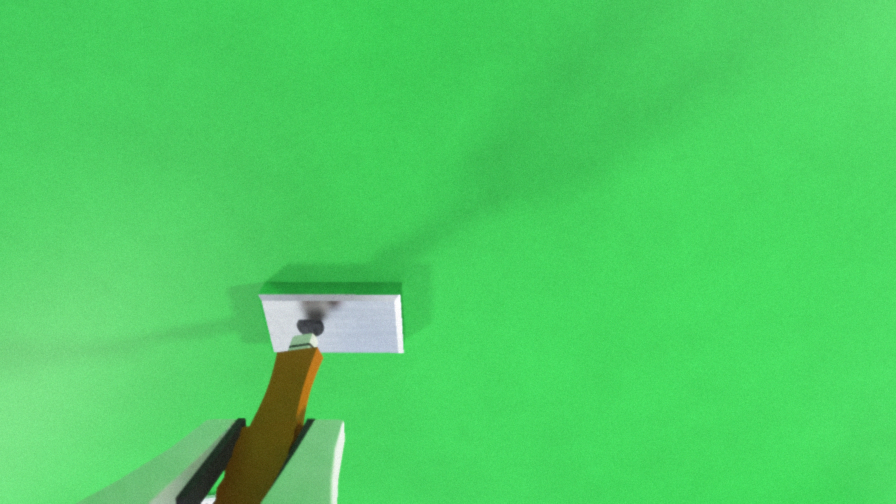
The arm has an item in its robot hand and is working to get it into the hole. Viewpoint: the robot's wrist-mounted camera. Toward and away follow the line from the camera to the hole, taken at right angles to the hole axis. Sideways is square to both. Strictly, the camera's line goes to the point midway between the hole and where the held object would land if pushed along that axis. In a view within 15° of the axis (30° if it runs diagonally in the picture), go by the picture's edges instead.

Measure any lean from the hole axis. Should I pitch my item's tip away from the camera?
Yes.

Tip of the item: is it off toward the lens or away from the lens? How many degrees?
Toward the lens, 4.8°

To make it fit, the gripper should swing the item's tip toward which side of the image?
Right

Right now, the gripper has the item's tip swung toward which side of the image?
Left

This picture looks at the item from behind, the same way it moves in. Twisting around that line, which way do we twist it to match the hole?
Clockwise.
